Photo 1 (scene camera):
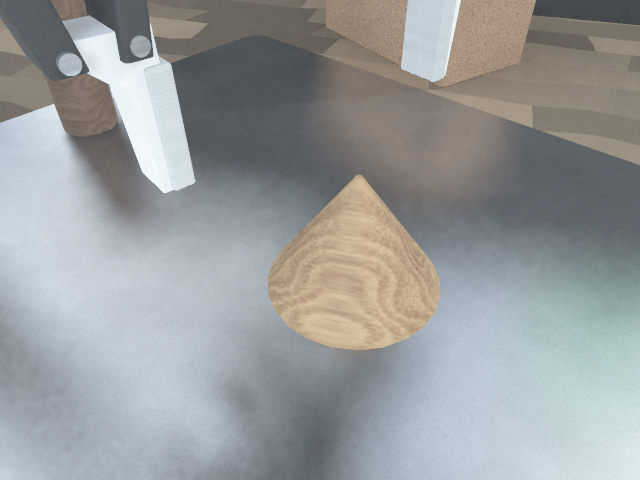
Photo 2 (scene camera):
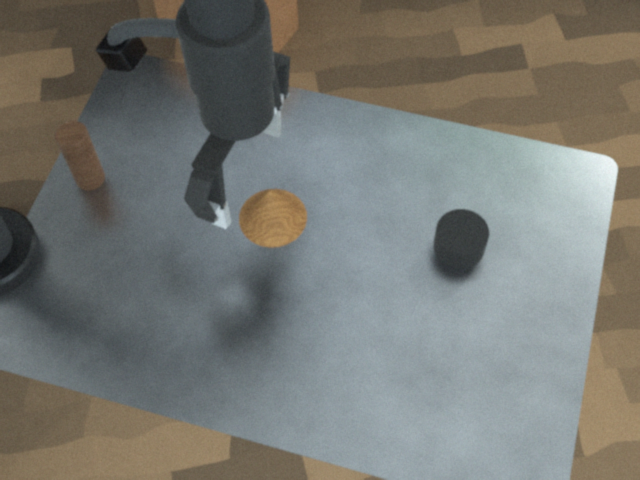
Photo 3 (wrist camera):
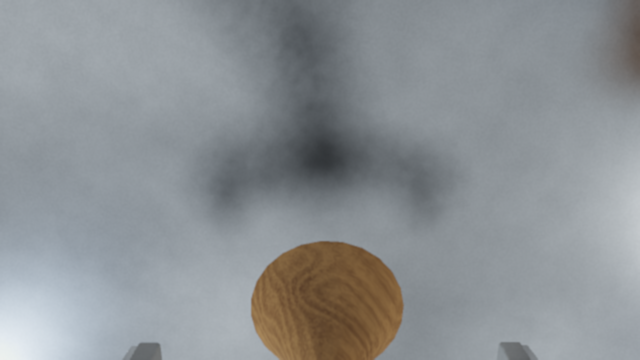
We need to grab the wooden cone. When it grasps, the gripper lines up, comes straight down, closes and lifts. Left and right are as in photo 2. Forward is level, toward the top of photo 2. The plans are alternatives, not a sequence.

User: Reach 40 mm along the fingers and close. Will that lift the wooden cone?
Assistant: No

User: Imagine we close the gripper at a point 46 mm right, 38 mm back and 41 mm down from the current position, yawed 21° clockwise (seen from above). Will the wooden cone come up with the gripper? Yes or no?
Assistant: No
